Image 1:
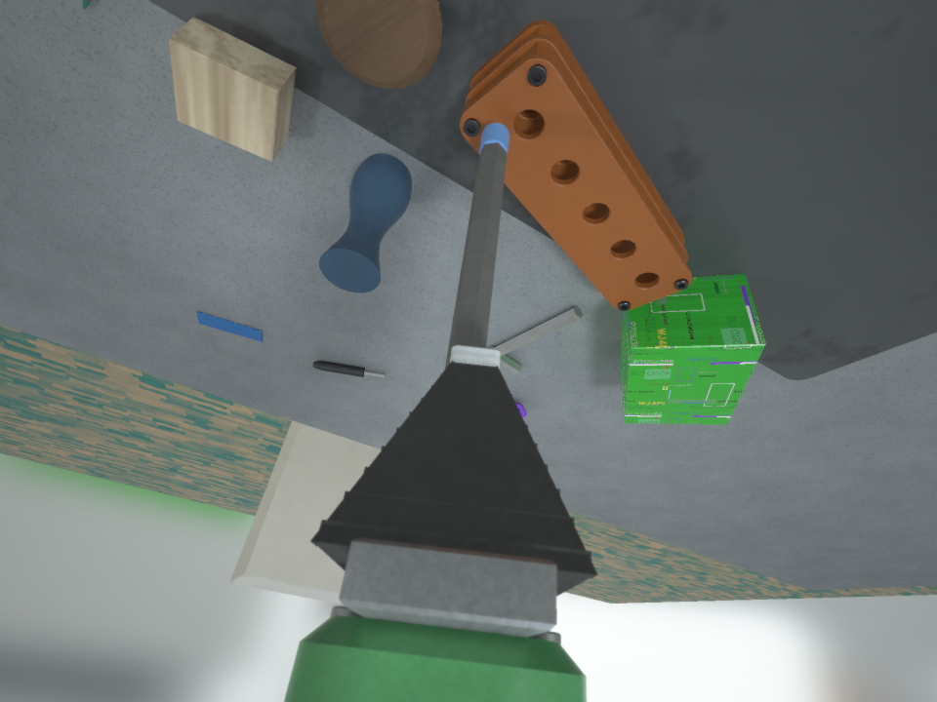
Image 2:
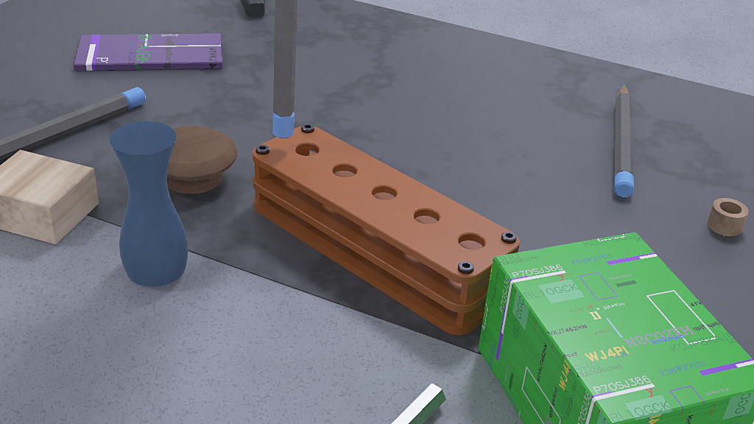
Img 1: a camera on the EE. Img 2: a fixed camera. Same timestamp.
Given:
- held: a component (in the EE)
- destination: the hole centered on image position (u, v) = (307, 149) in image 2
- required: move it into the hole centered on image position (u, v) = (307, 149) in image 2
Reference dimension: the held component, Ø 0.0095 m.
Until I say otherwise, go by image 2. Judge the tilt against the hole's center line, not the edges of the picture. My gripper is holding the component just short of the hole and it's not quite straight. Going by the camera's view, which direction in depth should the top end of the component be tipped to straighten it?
Away from the camera
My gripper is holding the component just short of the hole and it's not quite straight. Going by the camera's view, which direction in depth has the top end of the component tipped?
Toward the camera
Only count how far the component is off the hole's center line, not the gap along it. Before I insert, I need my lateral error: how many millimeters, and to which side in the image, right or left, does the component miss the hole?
11 mm, left
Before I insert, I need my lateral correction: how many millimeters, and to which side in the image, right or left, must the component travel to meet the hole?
11 mm, right
